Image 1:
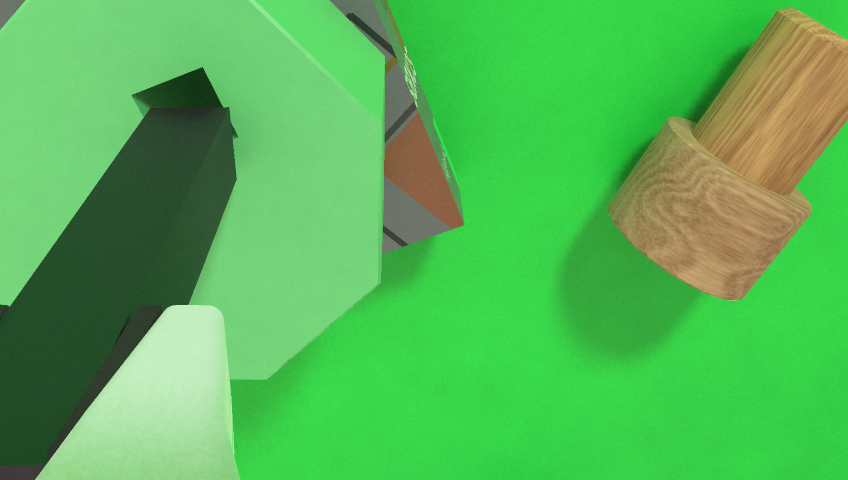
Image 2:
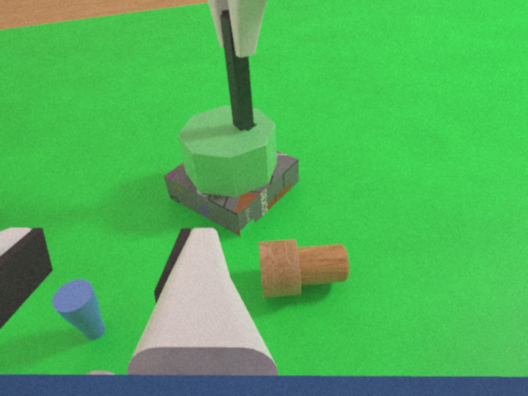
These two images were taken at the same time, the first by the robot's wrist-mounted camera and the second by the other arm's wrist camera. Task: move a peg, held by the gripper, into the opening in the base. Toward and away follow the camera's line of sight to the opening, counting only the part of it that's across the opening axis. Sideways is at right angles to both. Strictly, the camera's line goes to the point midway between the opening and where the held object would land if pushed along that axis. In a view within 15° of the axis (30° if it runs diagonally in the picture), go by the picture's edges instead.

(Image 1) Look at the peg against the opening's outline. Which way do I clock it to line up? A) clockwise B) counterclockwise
B

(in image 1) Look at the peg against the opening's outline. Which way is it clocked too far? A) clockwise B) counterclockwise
A

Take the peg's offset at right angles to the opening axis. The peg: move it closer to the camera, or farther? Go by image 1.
Closer

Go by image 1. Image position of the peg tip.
[194, 144]

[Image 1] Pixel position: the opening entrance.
[185, 116]

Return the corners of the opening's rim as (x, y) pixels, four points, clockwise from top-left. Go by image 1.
[131, 95], [202, 66], [238, 137], [169, 163]

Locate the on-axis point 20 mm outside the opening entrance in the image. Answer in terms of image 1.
[155, 167]

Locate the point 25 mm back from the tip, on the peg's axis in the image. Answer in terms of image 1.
[156, 215]

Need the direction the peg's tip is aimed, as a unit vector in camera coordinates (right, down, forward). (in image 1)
[-0.03, -0.46, 0.89]

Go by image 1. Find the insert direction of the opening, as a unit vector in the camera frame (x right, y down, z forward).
[-0.03, -0.46, 0.89]

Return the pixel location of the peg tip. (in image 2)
[243, 125]

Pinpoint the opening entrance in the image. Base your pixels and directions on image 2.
[247, 125]

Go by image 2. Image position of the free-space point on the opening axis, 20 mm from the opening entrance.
[244, 101]

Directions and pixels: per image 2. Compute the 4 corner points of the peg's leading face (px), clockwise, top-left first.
[232, 124], [246, 119], [254, 126], [240, 131]

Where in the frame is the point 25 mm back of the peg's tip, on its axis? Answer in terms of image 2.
[240, 95]

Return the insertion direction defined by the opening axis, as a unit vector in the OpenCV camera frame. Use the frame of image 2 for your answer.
[0.05, 0.74, 0.67]

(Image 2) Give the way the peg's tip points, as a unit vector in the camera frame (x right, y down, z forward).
[0.05, 0.74, 0.67]

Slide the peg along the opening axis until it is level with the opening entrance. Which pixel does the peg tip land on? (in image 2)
[243, 127]

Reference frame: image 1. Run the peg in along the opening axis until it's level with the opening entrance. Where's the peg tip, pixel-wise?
[197, 138]
